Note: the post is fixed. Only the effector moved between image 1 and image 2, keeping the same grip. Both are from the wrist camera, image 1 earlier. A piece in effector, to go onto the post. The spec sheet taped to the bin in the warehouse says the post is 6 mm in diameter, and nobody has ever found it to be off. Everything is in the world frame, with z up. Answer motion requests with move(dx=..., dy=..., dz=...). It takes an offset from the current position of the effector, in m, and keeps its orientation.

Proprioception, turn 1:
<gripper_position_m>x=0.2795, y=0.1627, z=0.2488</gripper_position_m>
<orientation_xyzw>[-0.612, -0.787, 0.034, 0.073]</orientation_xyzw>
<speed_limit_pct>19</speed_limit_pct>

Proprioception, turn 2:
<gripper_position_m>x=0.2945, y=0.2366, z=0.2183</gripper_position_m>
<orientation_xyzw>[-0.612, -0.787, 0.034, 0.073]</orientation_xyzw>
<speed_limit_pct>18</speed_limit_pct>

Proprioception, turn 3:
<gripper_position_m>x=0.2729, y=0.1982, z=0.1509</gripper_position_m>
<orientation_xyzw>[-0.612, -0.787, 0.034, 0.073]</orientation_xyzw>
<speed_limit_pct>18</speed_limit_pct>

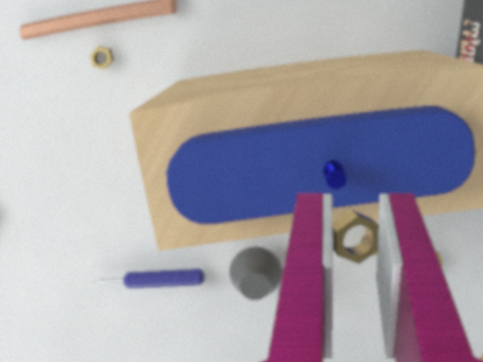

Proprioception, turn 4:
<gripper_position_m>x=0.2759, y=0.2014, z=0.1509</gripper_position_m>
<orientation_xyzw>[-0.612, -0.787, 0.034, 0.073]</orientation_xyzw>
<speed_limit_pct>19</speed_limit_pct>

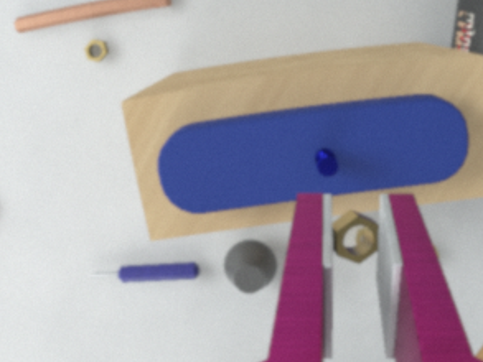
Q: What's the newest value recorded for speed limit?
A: 19%
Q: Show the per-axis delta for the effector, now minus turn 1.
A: x=-0.0036, y=0.0387, z=-0.0979
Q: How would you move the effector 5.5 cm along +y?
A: move(dx=0.0000, dy=0.0550, dz=0.0000)
